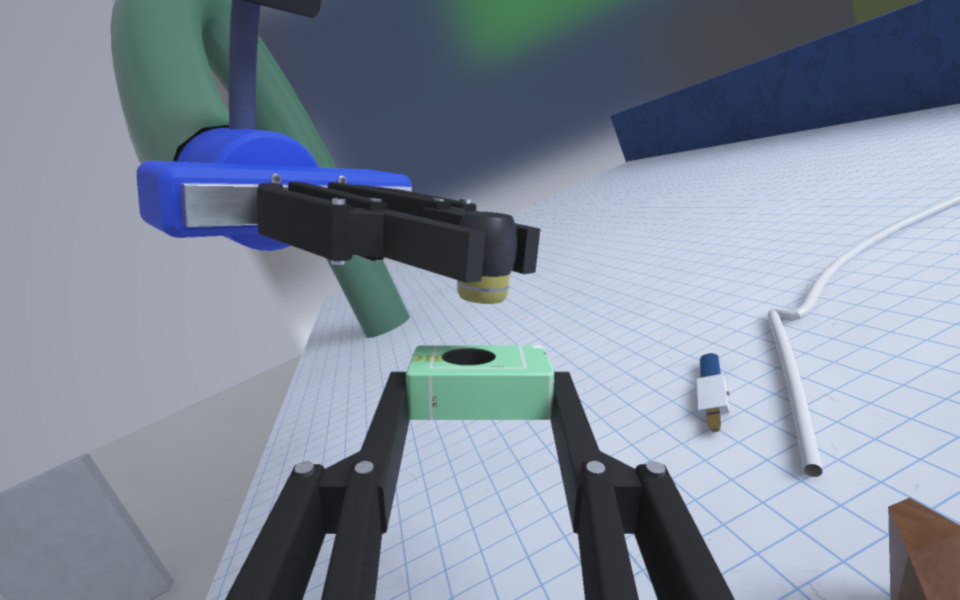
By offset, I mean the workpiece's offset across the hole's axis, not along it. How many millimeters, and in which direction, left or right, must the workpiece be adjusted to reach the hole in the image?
5 mm, left
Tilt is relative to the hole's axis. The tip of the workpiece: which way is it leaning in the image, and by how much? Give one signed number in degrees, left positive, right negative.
5°
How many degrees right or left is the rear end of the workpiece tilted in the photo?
5° right.
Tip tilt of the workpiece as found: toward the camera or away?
As found, the tip is tilted 3° away from the camera.
